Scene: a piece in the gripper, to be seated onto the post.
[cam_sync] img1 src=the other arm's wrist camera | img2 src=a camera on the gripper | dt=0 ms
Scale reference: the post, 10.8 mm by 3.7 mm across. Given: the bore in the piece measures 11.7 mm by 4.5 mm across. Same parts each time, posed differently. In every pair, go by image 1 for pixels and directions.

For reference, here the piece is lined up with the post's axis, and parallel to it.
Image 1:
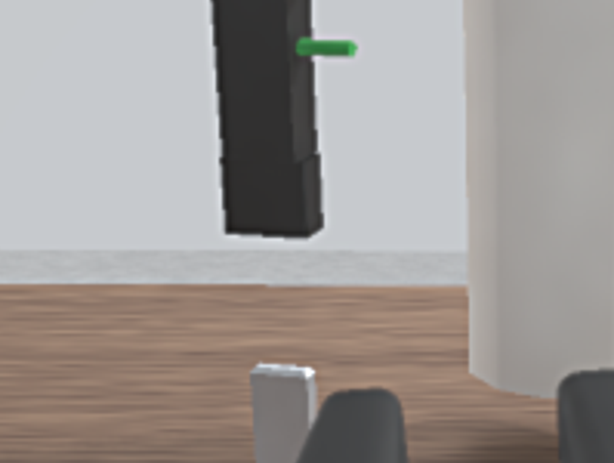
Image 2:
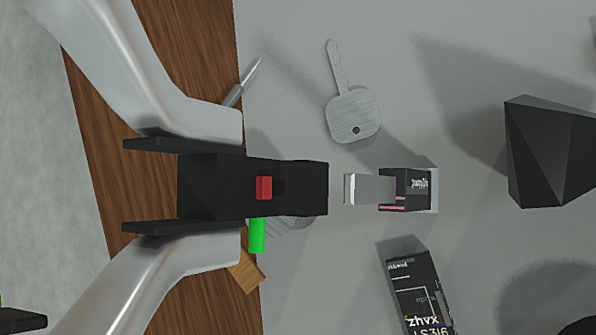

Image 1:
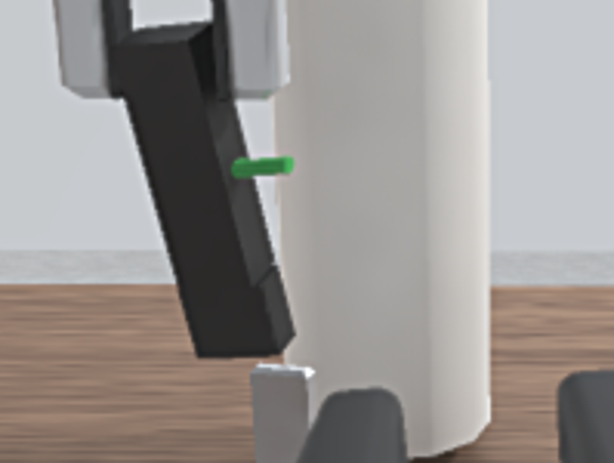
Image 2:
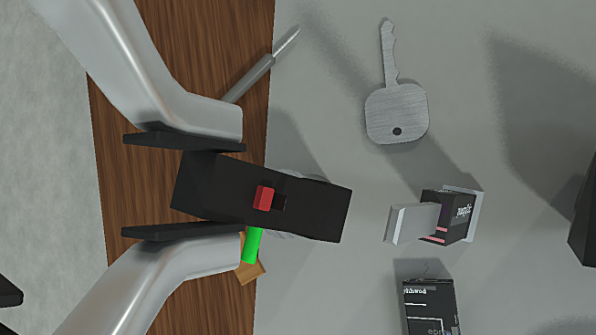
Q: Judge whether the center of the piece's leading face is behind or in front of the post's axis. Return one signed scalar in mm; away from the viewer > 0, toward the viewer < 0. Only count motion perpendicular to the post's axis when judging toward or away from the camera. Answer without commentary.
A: -12
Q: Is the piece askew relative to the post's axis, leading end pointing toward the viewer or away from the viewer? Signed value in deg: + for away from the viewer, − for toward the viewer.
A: 6
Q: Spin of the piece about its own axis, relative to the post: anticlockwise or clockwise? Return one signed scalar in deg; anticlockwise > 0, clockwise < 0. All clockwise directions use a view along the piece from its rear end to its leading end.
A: 1
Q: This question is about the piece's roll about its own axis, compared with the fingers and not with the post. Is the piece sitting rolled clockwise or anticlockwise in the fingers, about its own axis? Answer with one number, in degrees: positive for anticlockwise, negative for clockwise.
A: -9
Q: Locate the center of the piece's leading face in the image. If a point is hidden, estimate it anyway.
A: (246, 348)
